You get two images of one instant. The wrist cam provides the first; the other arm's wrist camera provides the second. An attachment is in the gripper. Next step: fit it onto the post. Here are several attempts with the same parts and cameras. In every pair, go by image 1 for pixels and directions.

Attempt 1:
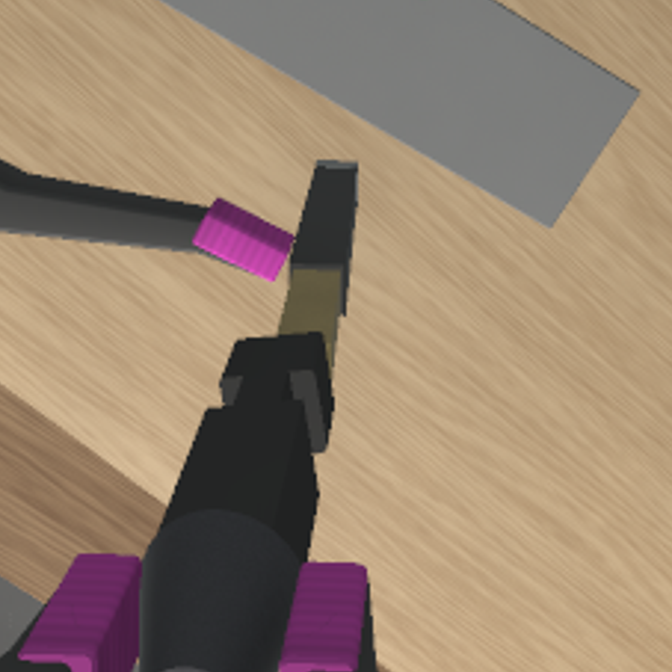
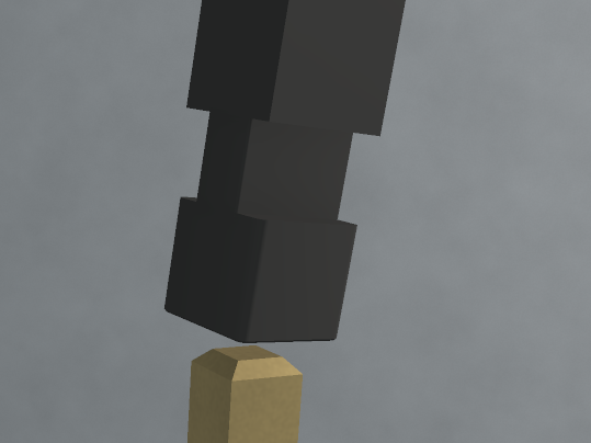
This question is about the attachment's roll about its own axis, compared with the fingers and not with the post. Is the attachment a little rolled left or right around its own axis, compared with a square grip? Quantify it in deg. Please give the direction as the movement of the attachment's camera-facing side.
9° left

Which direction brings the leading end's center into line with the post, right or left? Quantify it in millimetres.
2.9 mm right

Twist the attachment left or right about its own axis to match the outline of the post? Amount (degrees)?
9° right

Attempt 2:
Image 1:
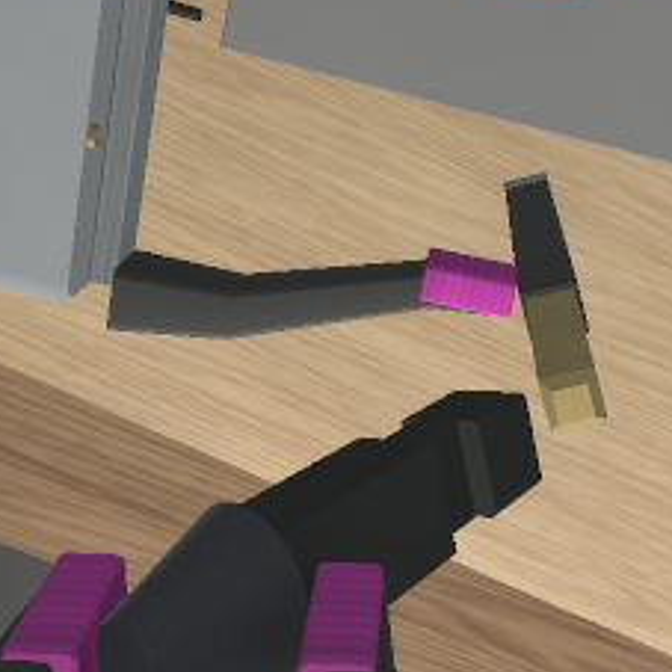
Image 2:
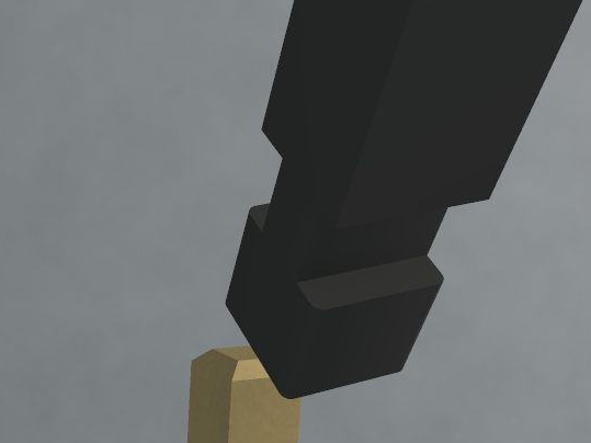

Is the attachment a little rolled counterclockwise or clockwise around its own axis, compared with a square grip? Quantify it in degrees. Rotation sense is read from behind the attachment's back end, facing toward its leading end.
17° counterclockwise

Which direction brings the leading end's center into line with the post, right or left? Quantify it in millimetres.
14.4 mm right

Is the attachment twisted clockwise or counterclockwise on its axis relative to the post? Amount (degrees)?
0°

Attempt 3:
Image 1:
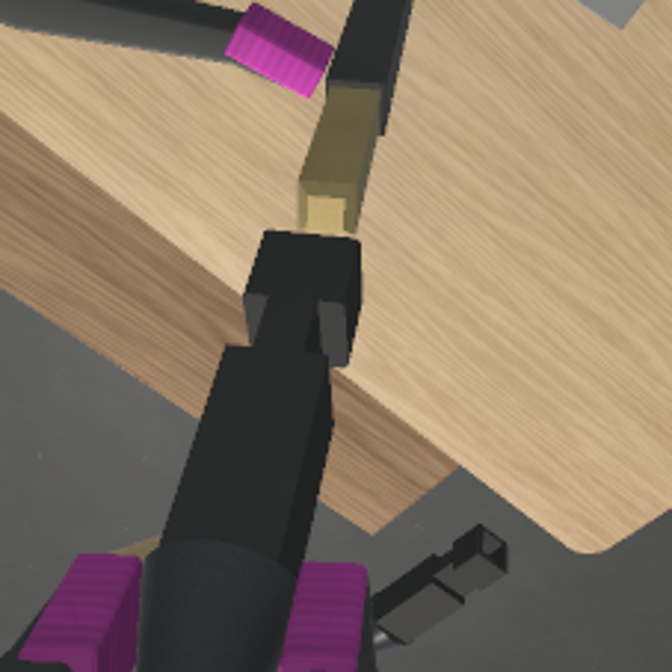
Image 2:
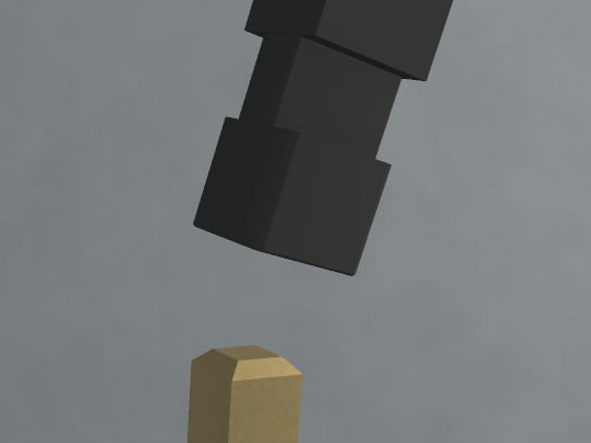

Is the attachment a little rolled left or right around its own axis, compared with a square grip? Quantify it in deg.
1° left

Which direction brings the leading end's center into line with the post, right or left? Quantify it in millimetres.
0.7 mm left

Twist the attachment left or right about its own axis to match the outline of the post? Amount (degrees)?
1° right
